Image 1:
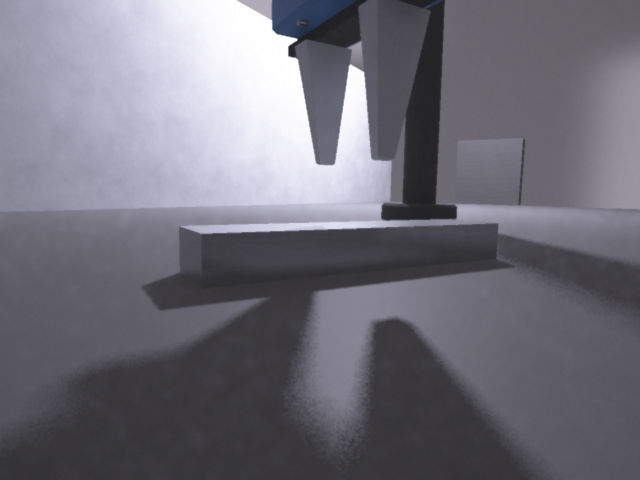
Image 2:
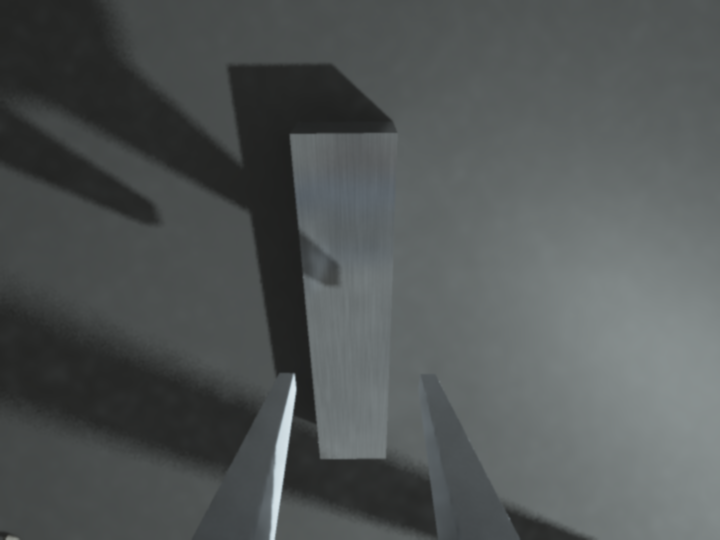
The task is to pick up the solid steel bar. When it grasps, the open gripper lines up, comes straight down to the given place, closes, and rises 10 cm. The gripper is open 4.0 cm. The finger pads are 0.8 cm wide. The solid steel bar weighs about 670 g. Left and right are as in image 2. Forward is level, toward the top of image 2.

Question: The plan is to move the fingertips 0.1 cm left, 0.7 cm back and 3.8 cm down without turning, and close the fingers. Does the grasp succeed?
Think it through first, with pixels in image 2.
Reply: Open fingertips: (306, 326) and (403, 326)
Their height above the table: 0.8 cm
Way in: clear.
The fingers overlap it by 1.1 cm from their tips.
Width at the pads: 3.1 cm
Once gripped, the pads press on it head-on.
Weight: about 670 g
Center of mass: (349, 321), 0.4 cm horizontally from the middle of where it's gripped
The pads can hold that.
Answer: Yes.

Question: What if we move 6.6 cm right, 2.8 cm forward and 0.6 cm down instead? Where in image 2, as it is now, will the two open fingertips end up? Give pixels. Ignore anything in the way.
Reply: (508, 297) and (641, 298)

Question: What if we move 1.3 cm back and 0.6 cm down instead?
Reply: (300, 395) and (414, 395)
